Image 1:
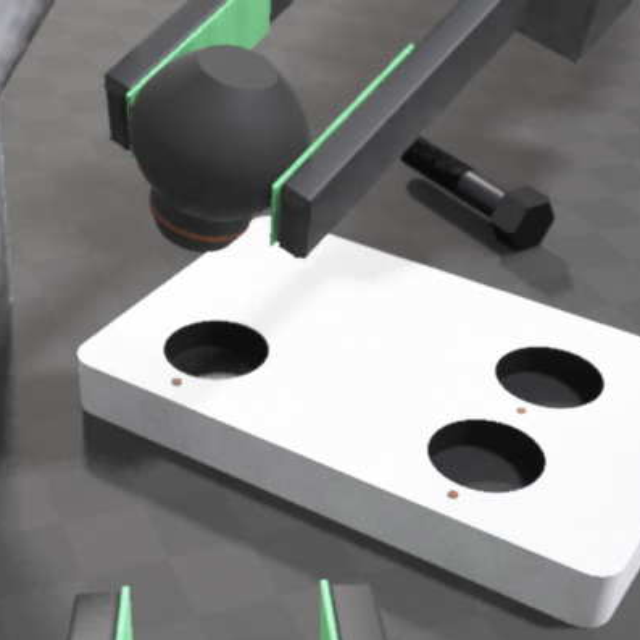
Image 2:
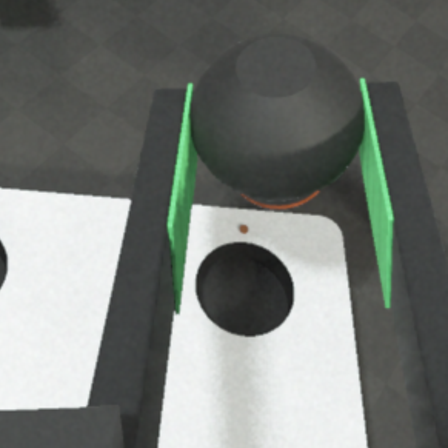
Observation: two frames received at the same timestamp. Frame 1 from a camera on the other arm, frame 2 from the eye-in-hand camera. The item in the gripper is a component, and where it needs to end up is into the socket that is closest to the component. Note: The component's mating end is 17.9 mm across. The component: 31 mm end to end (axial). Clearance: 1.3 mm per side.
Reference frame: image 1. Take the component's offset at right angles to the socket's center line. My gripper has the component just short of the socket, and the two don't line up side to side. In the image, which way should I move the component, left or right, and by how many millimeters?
Right, 3.8 mm

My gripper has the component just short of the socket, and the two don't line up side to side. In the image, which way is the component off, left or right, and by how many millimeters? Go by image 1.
Left, 3.8 mm

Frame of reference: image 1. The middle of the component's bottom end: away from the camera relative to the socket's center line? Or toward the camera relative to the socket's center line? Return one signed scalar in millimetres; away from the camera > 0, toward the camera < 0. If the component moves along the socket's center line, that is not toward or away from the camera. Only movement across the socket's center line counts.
-4.8

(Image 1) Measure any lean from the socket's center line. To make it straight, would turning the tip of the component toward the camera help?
Yes

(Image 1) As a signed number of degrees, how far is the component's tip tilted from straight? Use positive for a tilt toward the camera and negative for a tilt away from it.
-7.4°

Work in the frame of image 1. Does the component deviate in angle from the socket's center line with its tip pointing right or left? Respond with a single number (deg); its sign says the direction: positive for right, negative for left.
-12.4

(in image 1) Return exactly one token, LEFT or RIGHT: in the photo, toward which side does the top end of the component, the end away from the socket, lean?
RIGHT
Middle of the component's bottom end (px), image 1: (195, 226)
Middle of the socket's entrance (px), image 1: (216, 348)
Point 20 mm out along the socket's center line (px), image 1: (217, 256)
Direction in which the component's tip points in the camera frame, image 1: [-0.24, 0.68, 0.69]
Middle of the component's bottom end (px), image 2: (279, 178)
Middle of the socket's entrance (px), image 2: (245, 287)
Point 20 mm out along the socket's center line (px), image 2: (267, 232)
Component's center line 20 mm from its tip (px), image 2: (277, 110)
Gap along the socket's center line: 28.7 mm
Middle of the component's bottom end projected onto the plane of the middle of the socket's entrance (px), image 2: (246, 259)
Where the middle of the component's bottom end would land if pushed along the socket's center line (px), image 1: (196, 363)

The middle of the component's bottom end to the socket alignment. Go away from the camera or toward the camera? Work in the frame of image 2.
Toward

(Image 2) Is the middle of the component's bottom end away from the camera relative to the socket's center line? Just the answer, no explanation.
Yes

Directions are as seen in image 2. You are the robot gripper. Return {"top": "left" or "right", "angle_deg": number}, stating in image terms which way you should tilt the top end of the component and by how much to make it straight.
{"top": "right", "angle_deg": 13.0}

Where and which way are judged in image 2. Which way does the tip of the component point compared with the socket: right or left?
Right
